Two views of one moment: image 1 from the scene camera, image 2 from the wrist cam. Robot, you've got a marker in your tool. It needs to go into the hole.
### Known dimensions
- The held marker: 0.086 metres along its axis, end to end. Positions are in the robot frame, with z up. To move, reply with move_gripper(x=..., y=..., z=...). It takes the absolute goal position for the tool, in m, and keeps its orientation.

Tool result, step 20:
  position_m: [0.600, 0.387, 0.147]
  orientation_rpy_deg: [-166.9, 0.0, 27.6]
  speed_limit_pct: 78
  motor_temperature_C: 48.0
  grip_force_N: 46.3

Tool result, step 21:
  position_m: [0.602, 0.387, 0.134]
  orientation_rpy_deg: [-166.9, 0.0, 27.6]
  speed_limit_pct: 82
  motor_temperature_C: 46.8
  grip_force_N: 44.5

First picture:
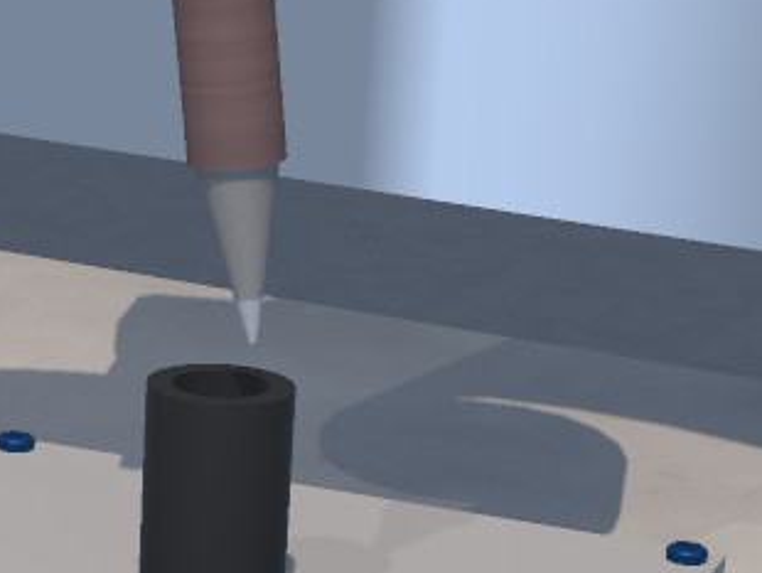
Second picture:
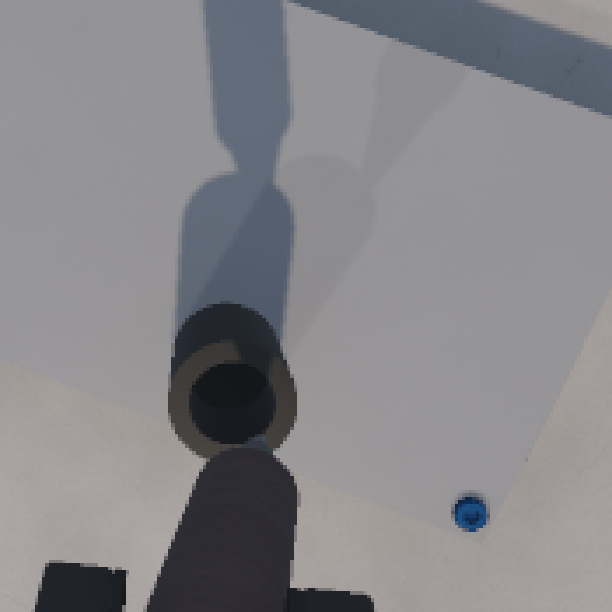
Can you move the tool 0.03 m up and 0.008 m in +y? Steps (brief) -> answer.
Now at [0.602, 0.387, 0.134]
Move by [0.000, 0.008, 0.030]
x: 0.602 + 0.000 = 0.602
y: 0.387 + 0.008 = 0.395
z: 0.134 + 0.030 = 0.164
Final answer: move_gripper(x=0.602, y=0.395, z=0.164)
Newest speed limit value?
82%
